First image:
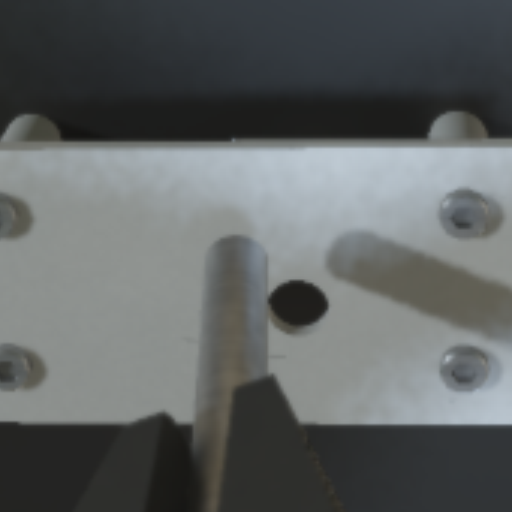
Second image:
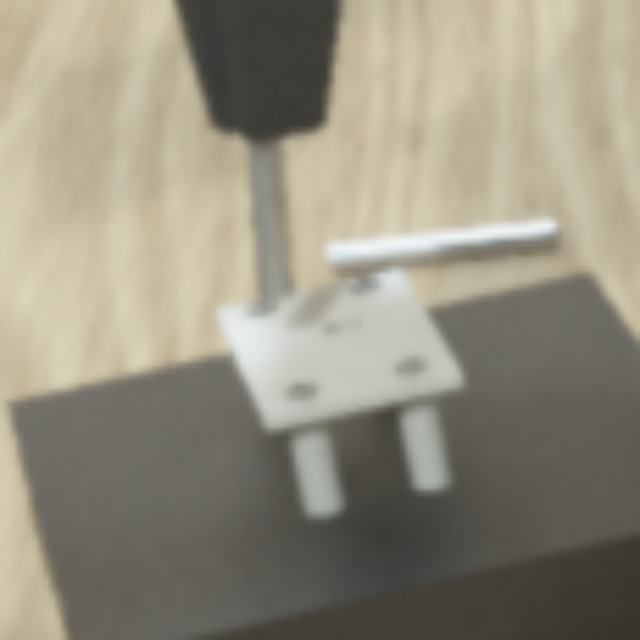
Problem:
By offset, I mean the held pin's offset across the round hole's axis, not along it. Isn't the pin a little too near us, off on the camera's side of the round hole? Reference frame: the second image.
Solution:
Yes

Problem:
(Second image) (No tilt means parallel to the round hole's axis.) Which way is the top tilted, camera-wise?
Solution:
Away from the camera.

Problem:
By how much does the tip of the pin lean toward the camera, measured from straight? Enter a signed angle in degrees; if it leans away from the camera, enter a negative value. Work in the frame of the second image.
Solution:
4°

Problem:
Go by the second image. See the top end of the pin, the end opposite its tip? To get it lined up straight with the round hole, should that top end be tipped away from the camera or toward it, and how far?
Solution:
Toward the camera, 4 degrees.

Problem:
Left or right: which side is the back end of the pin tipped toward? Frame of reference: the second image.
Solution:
Right

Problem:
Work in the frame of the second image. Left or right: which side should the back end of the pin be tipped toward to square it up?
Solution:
Left

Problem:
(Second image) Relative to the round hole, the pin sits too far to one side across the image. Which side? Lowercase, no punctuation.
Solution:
left
